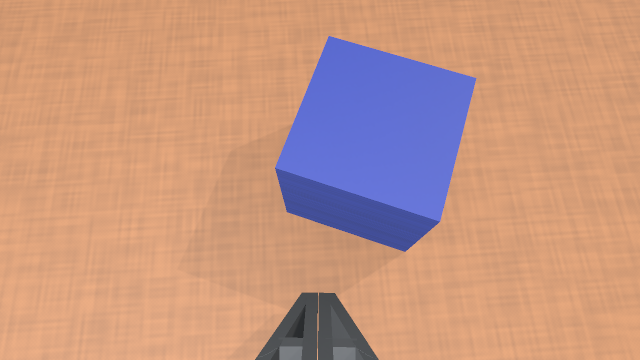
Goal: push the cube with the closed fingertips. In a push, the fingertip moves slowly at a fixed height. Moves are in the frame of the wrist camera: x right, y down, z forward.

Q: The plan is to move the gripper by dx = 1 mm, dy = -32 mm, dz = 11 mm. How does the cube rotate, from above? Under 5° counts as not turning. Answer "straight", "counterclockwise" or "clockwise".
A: clockwise

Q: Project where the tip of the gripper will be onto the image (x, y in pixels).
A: (320, 191)

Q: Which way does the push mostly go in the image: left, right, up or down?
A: up

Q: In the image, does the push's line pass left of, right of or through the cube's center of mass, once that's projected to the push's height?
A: Left of it
